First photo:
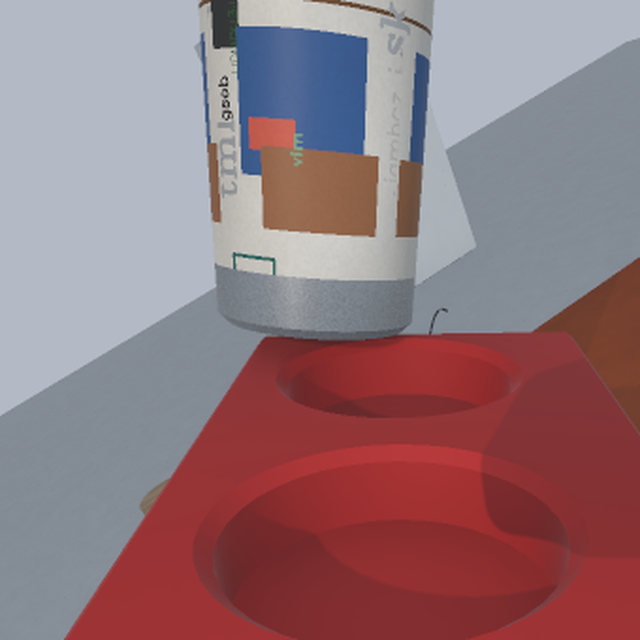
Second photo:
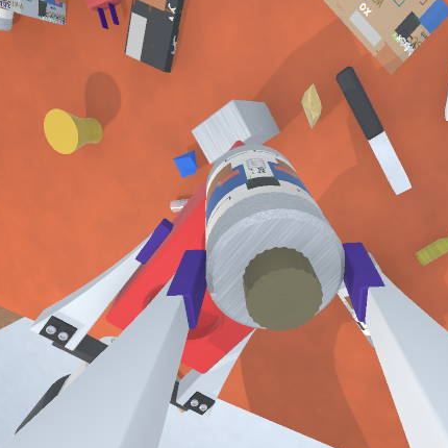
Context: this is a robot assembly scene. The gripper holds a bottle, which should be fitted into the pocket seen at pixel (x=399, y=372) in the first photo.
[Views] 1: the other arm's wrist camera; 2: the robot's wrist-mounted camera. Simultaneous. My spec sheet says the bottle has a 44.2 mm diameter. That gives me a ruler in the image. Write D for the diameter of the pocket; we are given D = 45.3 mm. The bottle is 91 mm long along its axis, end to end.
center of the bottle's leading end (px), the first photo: (316, 322)
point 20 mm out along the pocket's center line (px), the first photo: (396, 265)
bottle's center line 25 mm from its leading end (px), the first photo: (317, 200)
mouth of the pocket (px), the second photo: (247, 248)
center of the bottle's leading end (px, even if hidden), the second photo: (252, 190)
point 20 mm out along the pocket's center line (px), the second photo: (246, 267)
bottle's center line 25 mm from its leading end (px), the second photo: (258, 210)
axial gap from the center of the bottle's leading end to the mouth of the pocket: 3 mm
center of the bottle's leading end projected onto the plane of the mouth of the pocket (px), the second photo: (252, 188)
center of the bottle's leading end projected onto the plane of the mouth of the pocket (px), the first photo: (318, 336)

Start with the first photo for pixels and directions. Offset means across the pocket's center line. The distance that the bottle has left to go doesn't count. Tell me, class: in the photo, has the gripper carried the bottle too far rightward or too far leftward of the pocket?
It has carried it too far leftward.

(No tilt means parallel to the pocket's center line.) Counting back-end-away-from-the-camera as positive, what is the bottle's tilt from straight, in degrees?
4.8 degrees

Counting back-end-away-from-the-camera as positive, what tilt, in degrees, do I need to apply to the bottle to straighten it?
-4.8 degrees

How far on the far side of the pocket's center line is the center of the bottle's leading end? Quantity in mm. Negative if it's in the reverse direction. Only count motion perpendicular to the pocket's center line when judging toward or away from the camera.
29

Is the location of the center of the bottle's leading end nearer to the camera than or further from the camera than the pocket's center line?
further

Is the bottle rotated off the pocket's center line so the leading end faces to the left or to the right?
left

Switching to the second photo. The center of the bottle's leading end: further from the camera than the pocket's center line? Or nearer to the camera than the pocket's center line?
nearer

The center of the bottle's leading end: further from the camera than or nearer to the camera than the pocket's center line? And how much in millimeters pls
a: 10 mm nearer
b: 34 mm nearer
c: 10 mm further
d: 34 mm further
b
